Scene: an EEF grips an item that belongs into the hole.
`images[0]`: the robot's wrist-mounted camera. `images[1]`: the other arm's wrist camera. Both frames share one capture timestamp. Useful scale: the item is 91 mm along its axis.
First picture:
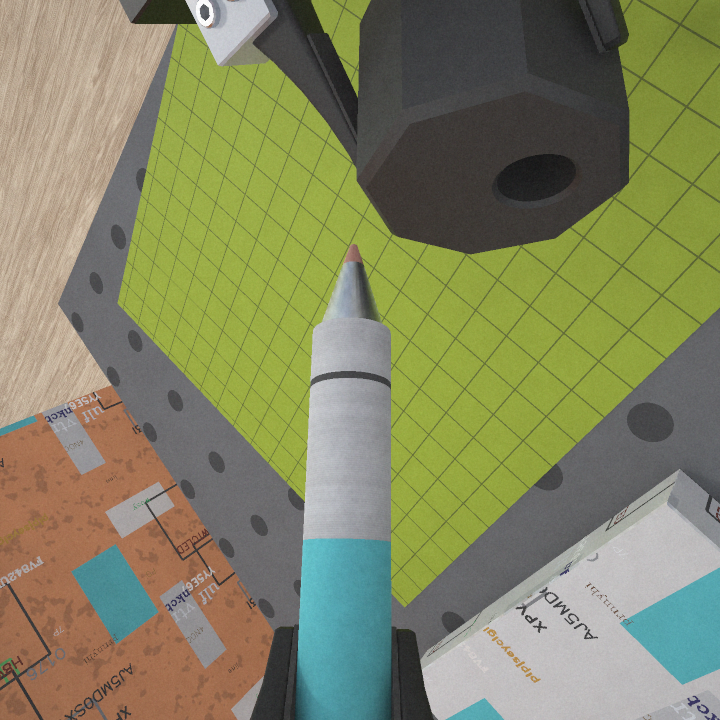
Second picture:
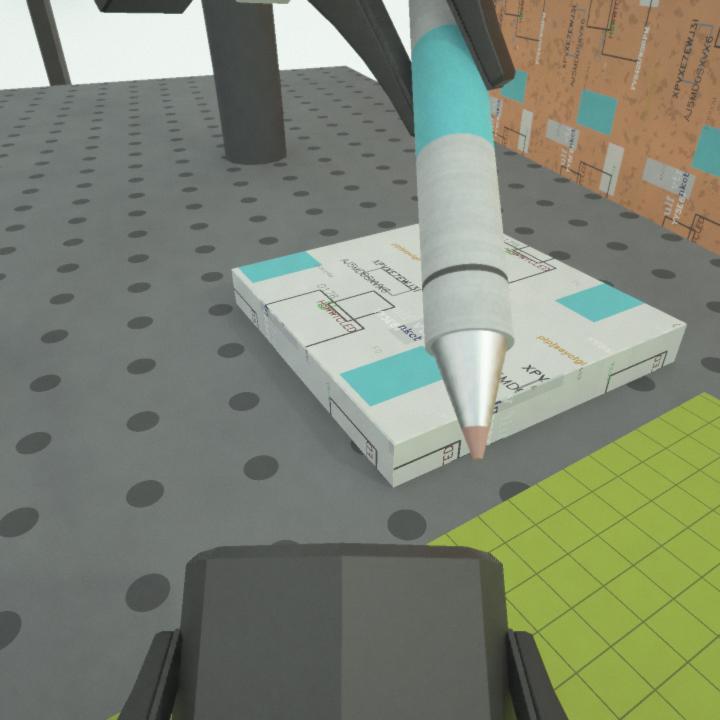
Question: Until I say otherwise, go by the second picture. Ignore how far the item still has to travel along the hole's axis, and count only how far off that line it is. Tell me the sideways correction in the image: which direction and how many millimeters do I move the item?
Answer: Left, 23.9 mm

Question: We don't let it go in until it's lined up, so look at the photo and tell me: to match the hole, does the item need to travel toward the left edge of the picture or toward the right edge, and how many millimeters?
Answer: Toward the left edge, 23.9 mm

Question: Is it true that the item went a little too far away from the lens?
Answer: No

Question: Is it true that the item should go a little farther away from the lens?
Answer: Yes
